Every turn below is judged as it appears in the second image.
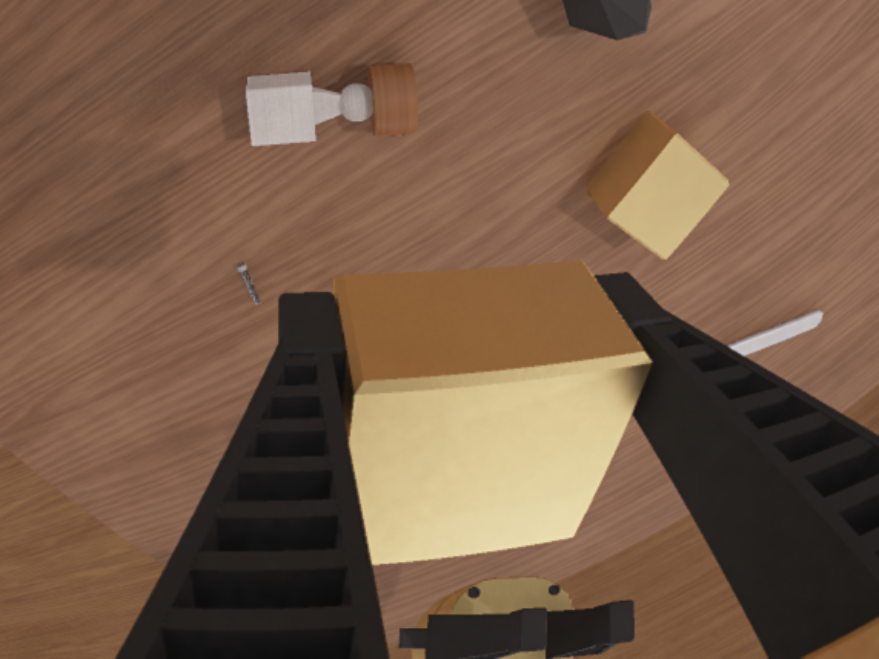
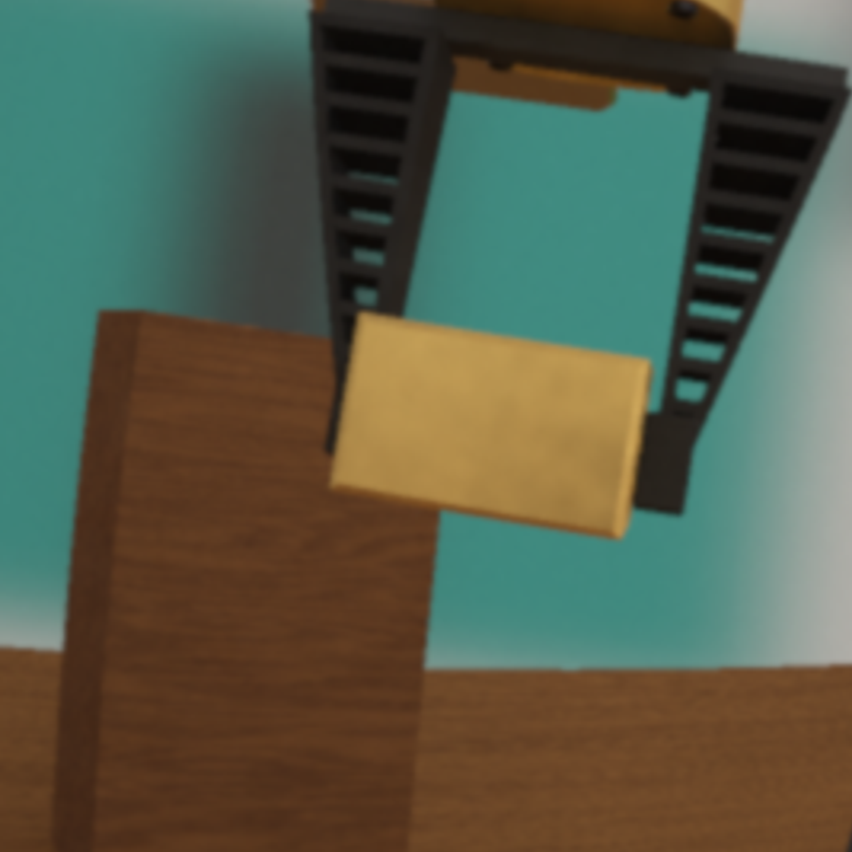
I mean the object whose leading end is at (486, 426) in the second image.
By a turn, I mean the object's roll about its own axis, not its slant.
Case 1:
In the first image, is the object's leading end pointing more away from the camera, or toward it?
away
